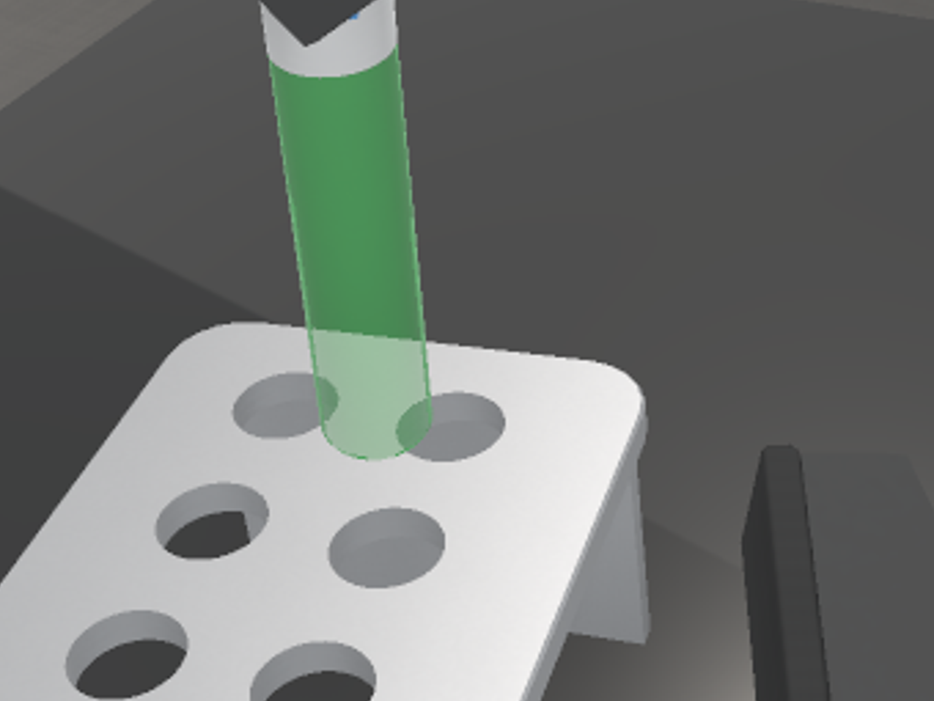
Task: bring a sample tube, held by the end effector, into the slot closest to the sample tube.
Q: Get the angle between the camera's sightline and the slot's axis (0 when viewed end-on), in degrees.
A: 49°
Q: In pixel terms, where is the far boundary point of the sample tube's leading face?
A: (371, 392)
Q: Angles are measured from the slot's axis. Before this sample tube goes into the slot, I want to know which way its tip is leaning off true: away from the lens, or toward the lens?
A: Away from the lens
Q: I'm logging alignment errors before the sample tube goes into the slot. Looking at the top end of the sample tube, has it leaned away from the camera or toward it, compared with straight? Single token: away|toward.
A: toward
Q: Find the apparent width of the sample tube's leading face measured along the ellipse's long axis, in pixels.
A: 101 px
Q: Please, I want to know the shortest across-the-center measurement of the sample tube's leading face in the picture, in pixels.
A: 67 px
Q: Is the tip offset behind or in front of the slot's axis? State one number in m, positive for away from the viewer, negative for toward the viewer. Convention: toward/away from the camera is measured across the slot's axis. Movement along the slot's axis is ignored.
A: 0.0001
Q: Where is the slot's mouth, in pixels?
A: (386, 547)
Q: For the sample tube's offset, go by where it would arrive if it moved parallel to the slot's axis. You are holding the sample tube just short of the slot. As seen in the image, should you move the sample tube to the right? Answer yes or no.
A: No
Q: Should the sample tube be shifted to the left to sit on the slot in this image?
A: Yes
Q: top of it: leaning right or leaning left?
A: right
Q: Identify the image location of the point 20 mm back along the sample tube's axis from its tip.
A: (359, 277)
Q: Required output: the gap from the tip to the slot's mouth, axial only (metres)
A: 0.0169 m
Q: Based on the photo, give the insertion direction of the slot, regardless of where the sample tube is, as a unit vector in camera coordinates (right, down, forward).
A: [0.11, 0.83, 0.55]
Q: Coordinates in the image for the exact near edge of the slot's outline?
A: (393, 586)
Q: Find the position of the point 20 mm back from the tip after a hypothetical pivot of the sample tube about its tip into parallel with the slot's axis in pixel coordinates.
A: (350, 270)
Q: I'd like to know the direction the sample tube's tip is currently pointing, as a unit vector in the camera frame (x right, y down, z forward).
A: [0.06, 0.79, 0.61]
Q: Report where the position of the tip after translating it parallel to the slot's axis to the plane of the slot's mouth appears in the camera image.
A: (397, 544)
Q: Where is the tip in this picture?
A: (377, 425)
